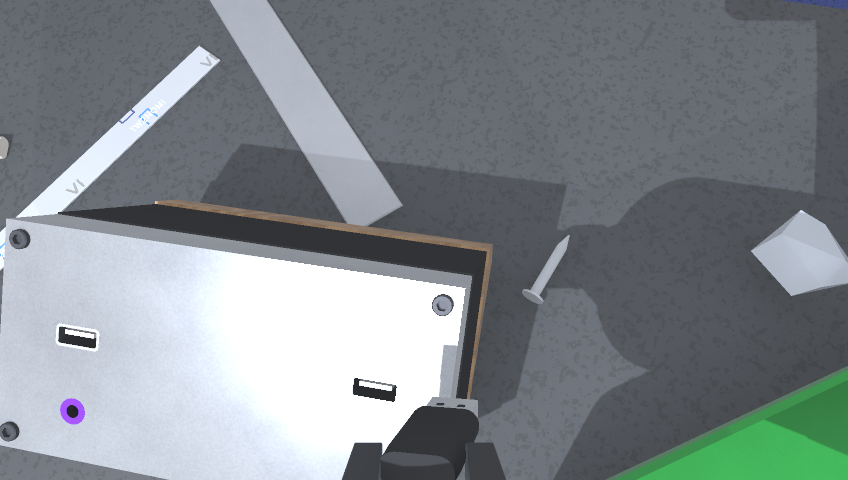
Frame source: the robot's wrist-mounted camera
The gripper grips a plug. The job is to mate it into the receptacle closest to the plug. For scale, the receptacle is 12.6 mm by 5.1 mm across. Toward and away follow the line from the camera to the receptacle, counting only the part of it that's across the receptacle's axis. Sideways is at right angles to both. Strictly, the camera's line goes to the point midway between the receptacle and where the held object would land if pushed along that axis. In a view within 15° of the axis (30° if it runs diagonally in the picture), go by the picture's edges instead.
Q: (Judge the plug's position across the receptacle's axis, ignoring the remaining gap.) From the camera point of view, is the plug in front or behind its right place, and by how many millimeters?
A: In front, 13.0 mm
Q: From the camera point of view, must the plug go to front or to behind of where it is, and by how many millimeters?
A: To behind, 13.0 mm
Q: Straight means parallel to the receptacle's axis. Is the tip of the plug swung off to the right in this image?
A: Yes.
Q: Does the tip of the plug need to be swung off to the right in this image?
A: No.
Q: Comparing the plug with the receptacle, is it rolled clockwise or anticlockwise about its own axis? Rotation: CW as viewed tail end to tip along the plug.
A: anticlockwise
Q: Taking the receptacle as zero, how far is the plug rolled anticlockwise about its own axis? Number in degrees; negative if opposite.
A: 7.4
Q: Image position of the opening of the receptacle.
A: [374, 389]
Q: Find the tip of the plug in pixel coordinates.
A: [455, 406]
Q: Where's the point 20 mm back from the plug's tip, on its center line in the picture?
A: [438, 434]
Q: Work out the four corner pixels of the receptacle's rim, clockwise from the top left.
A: [354, 377], [397, 385], [394, 402], [352, 394]
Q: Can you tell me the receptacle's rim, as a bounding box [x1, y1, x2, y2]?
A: [352, 377, 397, 402]
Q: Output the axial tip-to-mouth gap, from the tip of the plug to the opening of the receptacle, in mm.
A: 15.8
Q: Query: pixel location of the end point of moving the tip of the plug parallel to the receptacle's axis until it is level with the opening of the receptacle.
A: [461, 387]
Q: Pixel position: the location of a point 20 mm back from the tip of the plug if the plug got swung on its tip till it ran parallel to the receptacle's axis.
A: [445, 436]
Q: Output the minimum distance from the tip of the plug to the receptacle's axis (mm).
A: 24.9
